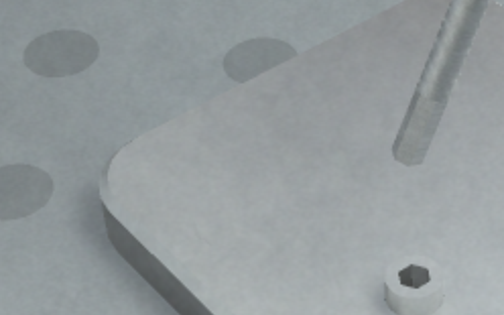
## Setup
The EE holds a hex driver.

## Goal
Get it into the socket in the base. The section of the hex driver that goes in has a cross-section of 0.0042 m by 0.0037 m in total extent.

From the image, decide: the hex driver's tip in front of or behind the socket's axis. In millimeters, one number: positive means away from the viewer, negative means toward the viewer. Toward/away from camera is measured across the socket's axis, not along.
2

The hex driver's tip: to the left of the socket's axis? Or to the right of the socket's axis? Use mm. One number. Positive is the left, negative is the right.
1

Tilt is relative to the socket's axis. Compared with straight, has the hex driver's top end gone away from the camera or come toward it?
Away

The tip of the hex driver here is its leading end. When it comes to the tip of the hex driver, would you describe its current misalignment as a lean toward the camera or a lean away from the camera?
Toward
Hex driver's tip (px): (406, 157)
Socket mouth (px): (414, 276)
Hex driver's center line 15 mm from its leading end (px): (447, 57)
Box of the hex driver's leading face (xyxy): [391, 148, 421, 167]
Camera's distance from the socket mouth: 24.4 cm
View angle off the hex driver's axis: 59 degrees
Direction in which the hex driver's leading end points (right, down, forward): [-0.34, 0.78, 0.52]
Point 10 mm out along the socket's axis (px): (412, 221)
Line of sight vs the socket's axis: 44 degrees
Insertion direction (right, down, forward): [0.01, 0.72, 0.69]

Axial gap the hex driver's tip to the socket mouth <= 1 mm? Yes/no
No
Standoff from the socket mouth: 19 mm
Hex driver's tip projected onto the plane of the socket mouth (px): (409, 264)
